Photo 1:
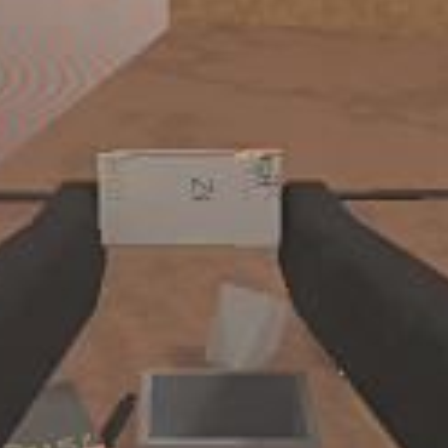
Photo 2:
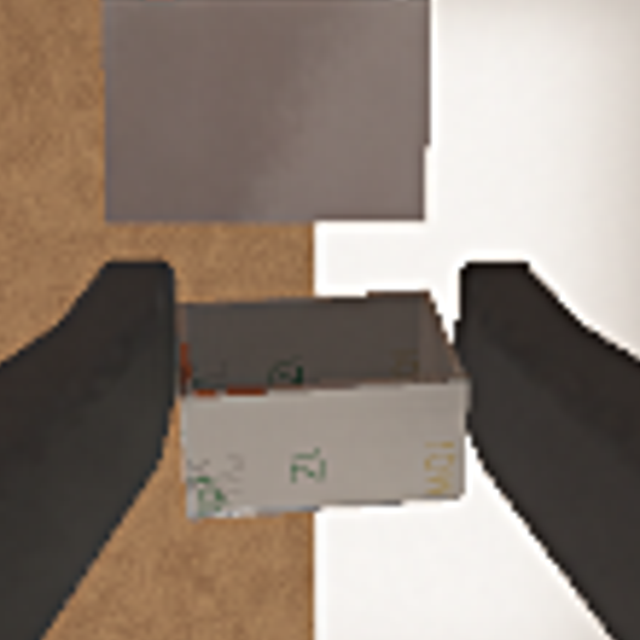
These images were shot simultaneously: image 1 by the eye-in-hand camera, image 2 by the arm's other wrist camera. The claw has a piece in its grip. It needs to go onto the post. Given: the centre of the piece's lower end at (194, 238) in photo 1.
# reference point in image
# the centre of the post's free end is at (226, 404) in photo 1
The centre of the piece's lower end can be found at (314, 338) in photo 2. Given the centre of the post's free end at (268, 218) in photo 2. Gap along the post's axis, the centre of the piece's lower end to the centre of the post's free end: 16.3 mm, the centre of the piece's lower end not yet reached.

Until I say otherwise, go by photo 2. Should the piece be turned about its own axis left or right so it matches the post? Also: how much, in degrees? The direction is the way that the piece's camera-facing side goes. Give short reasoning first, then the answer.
Across its leading end, its midline runs from (177, 347) to (448, 330)
Matched to the post, that would run from (177, 340) to (451, 337)
So it's rolled about 6° right
Answer: left, 6°

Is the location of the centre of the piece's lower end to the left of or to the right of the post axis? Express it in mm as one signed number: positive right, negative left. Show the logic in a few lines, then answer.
Leading end at (314, 338), post at (268, 218)
Gap along the axis ≈ 16.3 mm
Pushed straight on, it lands at (314, 204)
Its miss has a component of 45.2 px right
Scale that way ≈ 9.09 px/mm
Offset = 45.2 / 9.09 = 5.0 mm
Answer: +5.0

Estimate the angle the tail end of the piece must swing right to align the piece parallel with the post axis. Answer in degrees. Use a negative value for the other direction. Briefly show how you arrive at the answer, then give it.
Leading end at (314, 338)
10 mm back along its center line: (314, 409)
If it were straight, that would be at (314, 419)
The difference has a component of 0.5 px right
At about 8.11 px/mm, that's 0.5 / 8.11 = 0.1 mm
Its tail end leans asin(0.1 / 10) = 1° that way, so its leading end points left
Answer: -1

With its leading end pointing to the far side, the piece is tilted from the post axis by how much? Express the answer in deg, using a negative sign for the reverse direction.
-21

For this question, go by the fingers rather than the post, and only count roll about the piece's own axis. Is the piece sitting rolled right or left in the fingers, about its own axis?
right

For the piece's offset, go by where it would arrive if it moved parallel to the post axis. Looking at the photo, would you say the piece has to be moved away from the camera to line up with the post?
No
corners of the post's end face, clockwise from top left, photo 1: (141, 369), (305, 369), (321, 444), (137, 444)
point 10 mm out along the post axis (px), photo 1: (227, 356)
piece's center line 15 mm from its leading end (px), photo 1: (194, 161)
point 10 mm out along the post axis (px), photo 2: (269, 317)
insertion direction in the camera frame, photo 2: [0.00, -0.99, -0.10]
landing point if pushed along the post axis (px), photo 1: (194, 310)
